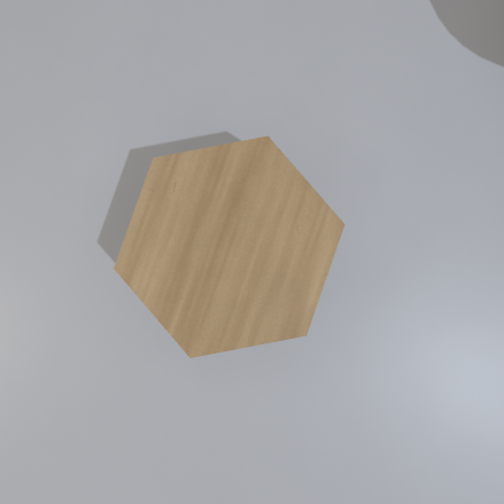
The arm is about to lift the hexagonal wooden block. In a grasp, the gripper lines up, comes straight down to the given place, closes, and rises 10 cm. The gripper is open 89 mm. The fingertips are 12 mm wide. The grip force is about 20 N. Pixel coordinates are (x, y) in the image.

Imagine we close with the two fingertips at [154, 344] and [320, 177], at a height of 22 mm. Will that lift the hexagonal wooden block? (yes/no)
yes
